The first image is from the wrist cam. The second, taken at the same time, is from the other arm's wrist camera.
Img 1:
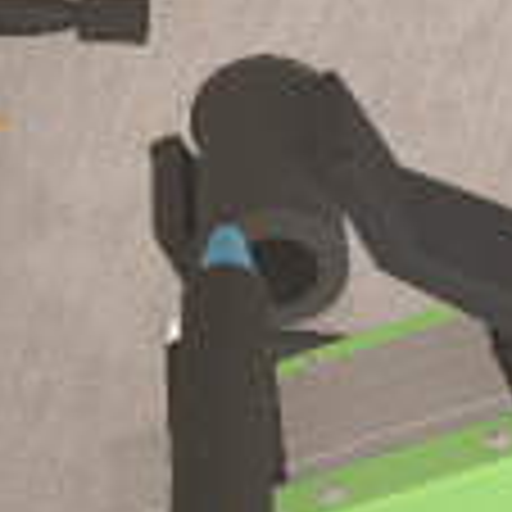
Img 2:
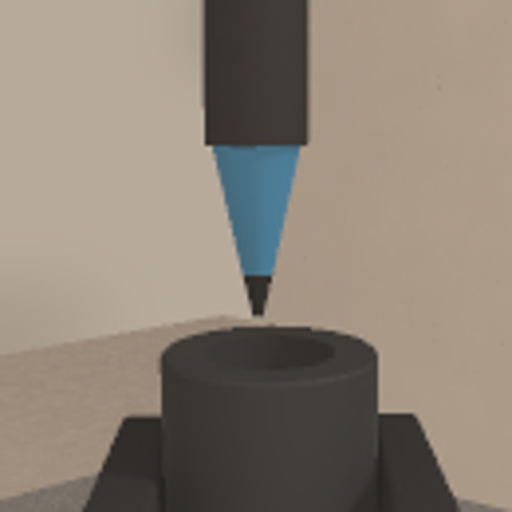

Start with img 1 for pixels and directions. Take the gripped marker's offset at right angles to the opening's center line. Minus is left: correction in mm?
7 mm
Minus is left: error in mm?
-7 mm
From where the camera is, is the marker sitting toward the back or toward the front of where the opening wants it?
front
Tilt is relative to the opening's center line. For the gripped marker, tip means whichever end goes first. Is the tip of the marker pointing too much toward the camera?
No
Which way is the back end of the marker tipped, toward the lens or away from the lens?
Toward the lens
